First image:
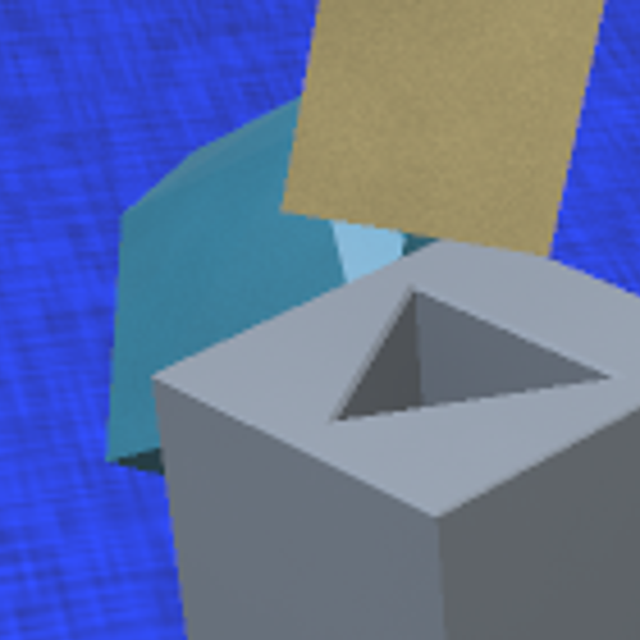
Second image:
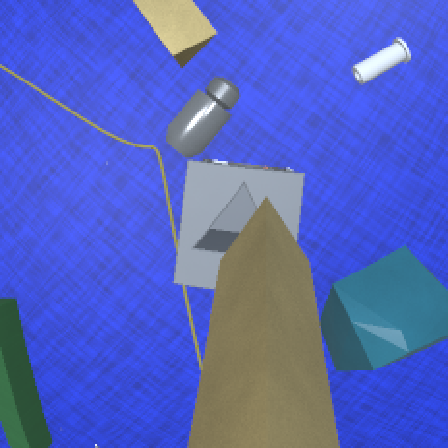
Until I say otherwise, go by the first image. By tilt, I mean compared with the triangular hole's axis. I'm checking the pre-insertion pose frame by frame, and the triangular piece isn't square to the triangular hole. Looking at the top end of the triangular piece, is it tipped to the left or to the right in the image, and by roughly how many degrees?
To the right, about 15.3°
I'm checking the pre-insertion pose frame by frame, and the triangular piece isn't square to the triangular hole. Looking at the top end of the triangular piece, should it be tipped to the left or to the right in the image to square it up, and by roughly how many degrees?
To the left, about 15.3°
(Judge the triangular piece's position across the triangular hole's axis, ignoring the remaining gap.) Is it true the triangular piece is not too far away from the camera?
No
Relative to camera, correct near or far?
Near
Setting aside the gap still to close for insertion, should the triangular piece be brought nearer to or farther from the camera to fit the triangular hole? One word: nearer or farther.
nearer
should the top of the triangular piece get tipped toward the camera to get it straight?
yes
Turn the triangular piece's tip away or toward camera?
away
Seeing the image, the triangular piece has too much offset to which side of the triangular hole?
The left
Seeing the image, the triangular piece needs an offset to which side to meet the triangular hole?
The right
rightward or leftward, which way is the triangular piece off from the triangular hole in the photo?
leftward
